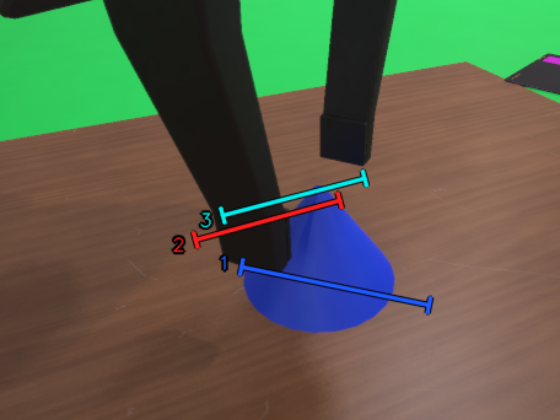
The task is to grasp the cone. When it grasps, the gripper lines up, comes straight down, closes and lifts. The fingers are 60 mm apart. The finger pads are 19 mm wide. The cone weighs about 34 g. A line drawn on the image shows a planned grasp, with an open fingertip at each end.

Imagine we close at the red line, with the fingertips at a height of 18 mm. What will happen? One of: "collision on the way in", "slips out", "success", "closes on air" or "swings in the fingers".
slips out
